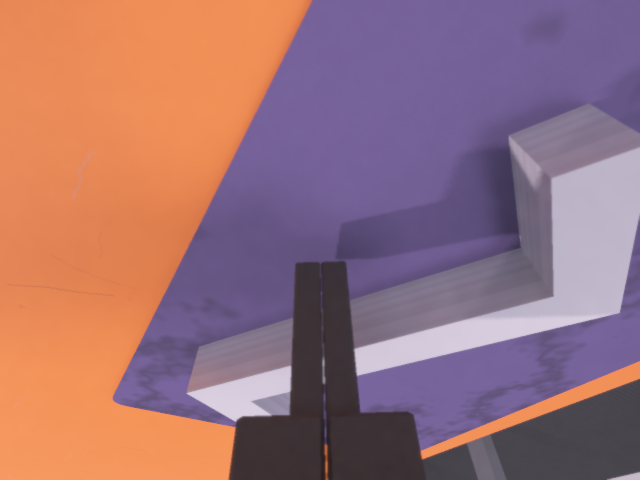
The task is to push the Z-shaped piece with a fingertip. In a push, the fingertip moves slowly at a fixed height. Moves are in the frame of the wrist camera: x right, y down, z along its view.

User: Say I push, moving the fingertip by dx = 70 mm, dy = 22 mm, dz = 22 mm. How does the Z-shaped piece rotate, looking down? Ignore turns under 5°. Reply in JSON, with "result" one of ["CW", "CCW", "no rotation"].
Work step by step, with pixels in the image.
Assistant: The push goes from (321, 277) to (497, 327).
In the image, it goes mostly right.
The center of mass is at (370, 332).
The push's line passes above the center of mass.
Pushing right, above the center of mass, turns it clockwise.
Answer: {"result": "CW"}

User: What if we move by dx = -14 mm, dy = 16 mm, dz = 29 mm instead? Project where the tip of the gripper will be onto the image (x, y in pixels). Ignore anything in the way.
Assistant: (287, 307)

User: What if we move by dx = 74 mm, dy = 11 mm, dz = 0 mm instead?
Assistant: (540, 310)
